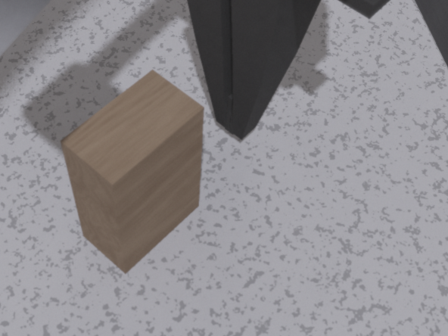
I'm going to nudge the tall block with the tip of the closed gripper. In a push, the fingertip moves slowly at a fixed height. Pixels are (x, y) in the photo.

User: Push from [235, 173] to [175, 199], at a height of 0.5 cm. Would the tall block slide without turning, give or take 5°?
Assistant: Yes
